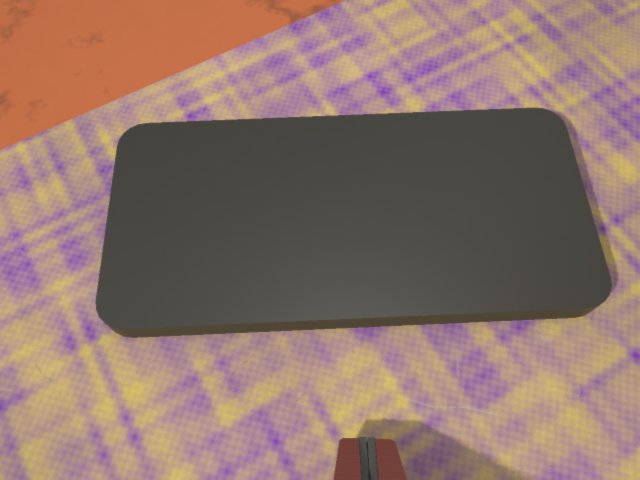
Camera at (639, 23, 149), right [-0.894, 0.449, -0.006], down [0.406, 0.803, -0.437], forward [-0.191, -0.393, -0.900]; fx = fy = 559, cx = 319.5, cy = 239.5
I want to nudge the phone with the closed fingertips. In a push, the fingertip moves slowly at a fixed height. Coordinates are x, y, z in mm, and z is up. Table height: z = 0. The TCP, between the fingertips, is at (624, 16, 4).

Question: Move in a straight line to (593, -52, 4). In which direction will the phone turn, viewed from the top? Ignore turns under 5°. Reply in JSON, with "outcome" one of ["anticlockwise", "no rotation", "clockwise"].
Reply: {"outcome": "no rotation"}
